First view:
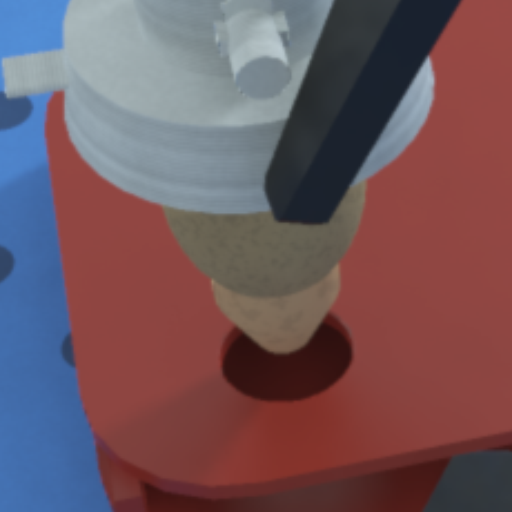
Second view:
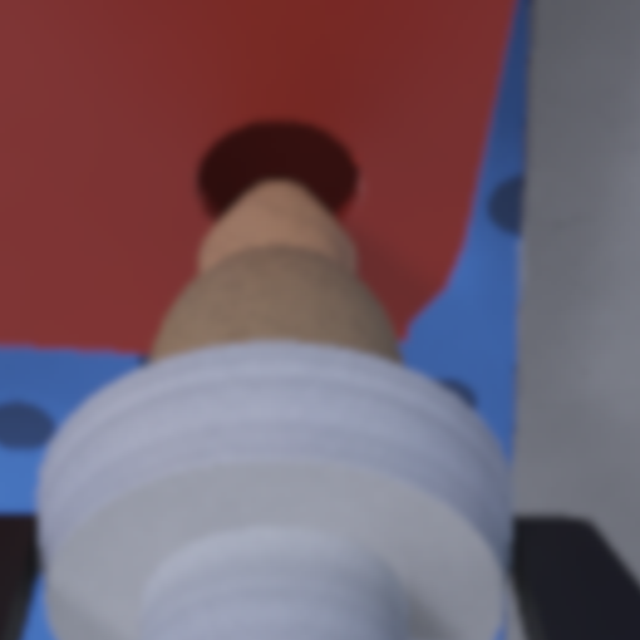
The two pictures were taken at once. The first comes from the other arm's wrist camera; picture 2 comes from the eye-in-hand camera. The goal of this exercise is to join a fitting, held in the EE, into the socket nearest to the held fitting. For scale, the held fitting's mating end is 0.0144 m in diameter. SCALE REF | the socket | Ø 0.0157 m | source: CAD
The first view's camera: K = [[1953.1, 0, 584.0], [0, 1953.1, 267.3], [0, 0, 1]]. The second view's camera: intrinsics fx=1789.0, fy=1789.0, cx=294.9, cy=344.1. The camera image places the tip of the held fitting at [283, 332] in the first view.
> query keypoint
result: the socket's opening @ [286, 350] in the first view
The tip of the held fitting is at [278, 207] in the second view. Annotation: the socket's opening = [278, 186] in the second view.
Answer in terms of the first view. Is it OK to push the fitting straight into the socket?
Yes. It's lined up and straight, so slide it straight in.
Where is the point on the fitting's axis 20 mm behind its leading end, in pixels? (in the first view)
[266, 207]
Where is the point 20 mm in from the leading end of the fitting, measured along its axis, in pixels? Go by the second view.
[277, 359]
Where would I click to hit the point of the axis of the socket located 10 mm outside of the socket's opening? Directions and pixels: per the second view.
[278, 256]
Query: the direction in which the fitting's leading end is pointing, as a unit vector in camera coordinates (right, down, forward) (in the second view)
[0.00, -0.71, 0.71]
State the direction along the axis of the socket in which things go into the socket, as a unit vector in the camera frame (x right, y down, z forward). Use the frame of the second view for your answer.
[0.00, -0.71, 0.71]
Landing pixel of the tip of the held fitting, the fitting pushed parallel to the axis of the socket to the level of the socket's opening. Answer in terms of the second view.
[278, 186]
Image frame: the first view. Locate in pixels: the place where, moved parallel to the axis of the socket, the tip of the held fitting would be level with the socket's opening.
[286, 350]
